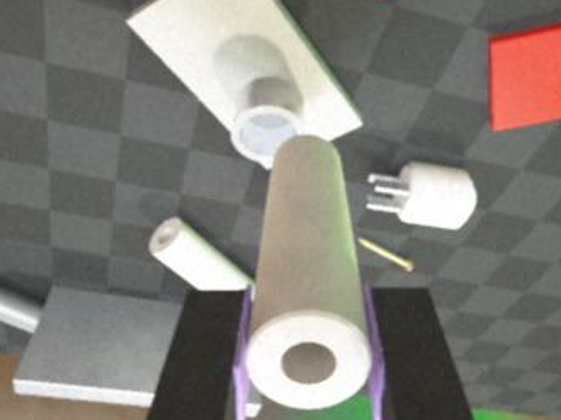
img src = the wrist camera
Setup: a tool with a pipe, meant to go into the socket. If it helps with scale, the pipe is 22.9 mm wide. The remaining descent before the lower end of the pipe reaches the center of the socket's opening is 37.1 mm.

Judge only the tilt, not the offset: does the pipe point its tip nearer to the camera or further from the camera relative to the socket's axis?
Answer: Further
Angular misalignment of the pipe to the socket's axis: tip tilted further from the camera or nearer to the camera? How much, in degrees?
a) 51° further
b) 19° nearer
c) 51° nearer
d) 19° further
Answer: d
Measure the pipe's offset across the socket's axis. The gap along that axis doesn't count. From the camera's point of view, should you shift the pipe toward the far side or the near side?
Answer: The far side
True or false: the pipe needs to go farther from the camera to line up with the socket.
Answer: True
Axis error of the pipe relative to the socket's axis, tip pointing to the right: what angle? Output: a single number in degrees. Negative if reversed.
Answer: 1
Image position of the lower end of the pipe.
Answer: [306, 165]
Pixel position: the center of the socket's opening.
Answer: [268, 135]
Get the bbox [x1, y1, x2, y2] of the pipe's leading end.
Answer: [272, 133, 340, 195]
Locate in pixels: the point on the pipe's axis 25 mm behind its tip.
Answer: [306, 203]
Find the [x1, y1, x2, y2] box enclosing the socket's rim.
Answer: [239, 112, 297, 156]
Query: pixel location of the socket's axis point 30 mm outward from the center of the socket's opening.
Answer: [264, 188]
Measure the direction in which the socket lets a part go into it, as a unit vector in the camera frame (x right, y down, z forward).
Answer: [-0.01, -0.63, 0.77]
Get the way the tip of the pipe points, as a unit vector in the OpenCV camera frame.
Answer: [0.00, -0.35, 0.94]
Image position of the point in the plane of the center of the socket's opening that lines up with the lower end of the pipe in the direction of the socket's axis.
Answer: [304, 98]
